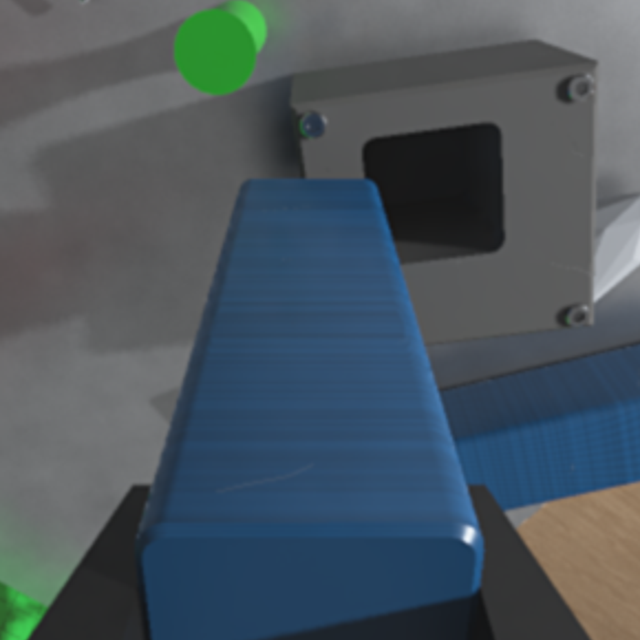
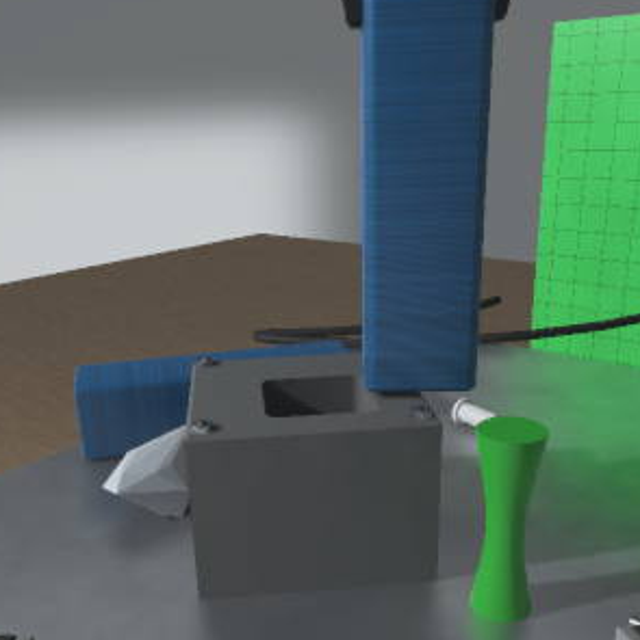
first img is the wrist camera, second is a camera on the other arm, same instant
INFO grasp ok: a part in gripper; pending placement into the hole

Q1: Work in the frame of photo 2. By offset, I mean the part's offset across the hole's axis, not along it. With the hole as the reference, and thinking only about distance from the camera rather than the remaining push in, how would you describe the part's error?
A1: Further from the camera than the target
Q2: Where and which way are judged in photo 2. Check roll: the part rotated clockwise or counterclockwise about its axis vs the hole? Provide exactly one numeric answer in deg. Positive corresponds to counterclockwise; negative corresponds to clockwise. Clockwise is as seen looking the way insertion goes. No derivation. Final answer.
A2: -7.8
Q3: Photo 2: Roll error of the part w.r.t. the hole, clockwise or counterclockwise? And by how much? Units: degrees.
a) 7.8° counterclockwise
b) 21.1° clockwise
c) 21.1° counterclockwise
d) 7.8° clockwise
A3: d
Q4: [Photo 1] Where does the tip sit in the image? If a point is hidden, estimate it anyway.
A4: [308, 242]
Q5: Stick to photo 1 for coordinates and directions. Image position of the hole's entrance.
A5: [435, 197]
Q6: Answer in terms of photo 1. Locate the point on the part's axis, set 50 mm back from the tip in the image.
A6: [308, 324]
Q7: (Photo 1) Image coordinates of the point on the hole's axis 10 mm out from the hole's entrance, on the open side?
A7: [441, 208]
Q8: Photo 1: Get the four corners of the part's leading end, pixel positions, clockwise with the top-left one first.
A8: [242, 181], [373, 181], [368, 299], [247, 299]
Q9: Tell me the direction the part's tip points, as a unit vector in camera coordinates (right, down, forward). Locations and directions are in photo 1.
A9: [0.00, -0.41, 0.91]
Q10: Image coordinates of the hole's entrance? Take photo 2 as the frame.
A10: [317, 394]
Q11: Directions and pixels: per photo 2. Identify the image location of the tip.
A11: [416, 374]
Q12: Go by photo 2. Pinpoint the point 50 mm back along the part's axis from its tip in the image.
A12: [419, 233]
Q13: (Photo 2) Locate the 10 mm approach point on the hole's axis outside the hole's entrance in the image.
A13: [316, 367]
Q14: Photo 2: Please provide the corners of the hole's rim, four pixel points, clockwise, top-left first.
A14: [260, 380], [362, 374], [381, 410], [266, 418]
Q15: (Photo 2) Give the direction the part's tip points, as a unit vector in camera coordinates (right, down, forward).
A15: [0.03, 0.93, 0.35]
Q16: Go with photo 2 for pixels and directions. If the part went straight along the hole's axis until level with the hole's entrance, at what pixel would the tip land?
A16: [415, 381]
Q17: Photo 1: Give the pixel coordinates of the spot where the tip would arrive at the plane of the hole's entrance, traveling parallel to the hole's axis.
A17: [308, 239]
